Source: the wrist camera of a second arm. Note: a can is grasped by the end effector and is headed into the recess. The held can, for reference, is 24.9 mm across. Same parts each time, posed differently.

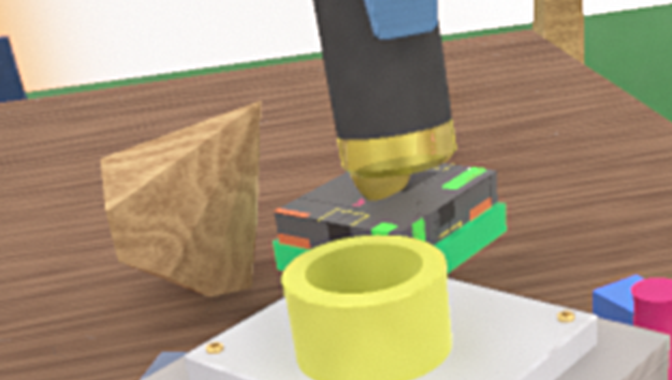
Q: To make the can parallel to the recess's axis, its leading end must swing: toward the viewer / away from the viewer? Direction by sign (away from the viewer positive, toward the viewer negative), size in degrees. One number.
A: 8
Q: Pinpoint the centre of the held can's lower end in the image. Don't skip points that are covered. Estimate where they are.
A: (400, 166)

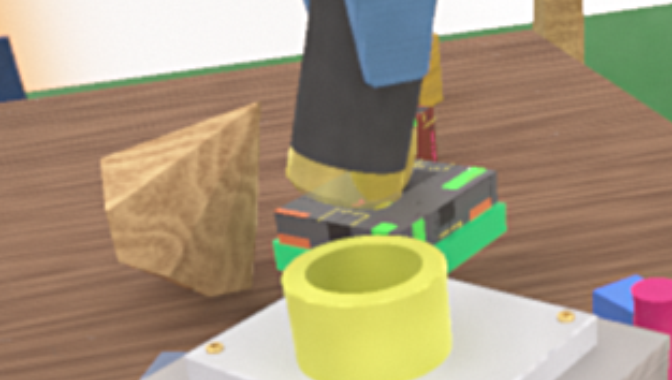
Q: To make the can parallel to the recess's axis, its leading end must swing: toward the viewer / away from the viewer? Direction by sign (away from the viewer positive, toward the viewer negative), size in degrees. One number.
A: 3
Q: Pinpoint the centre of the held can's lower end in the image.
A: (342, 192)

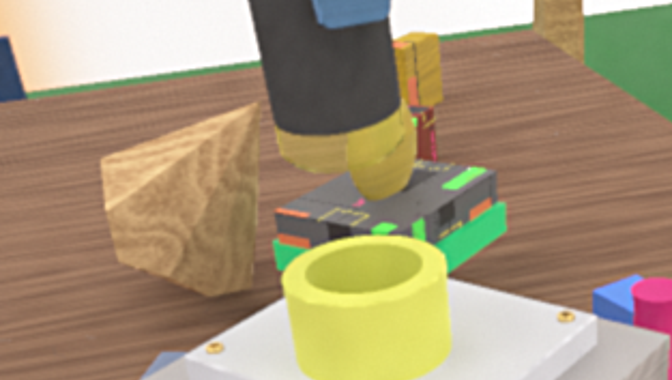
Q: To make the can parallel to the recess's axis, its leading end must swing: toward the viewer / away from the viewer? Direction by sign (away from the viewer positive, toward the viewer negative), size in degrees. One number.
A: -5
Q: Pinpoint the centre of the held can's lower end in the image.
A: (344, 150)

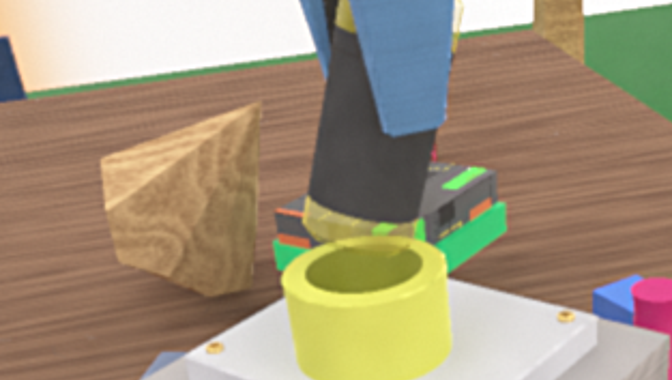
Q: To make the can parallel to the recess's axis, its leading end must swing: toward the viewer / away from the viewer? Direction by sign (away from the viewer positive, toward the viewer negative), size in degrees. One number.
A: 4
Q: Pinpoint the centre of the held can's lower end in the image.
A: (356, 239)

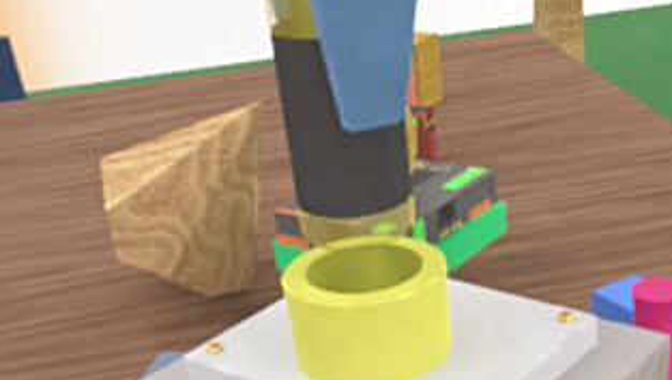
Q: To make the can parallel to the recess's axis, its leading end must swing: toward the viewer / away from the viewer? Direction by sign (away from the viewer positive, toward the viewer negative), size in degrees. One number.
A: 0
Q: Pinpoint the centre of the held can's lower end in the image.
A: (359, 232)

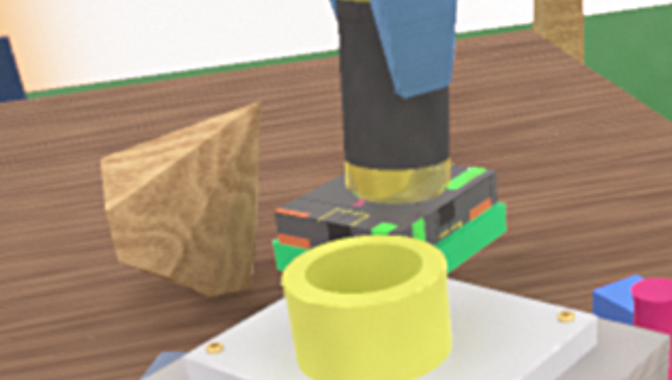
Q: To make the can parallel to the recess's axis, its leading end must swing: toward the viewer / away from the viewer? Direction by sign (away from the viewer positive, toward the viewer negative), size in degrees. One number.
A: 4
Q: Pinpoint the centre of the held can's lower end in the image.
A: (398, 191)
